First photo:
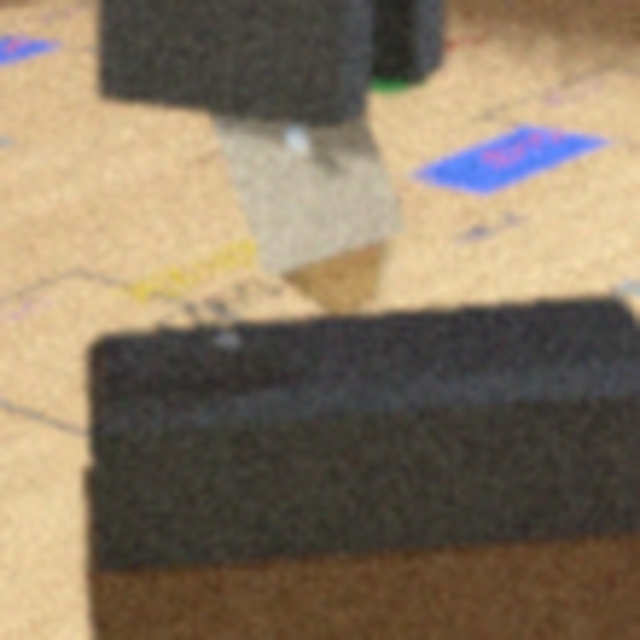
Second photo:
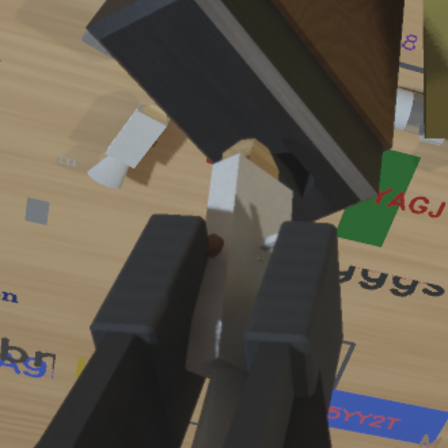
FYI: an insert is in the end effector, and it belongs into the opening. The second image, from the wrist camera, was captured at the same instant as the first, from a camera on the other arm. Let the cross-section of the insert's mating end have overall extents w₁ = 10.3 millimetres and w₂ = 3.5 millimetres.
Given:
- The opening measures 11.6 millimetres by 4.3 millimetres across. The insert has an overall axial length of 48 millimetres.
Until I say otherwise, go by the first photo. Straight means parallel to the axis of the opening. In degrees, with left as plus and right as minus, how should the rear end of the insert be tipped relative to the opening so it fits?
-15°
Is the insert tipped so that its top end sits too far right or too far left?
left
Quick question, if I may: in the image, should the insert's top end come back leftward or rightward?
It should come back 15° rightward.
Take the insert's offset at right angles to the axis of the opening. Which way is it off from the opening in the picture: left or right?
Right
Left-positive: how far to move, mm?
11 mm
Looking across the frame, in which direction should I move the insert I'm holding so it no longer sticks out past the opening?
To the left.
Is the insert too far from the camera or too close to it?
Too close to the camera, by 1 mm.
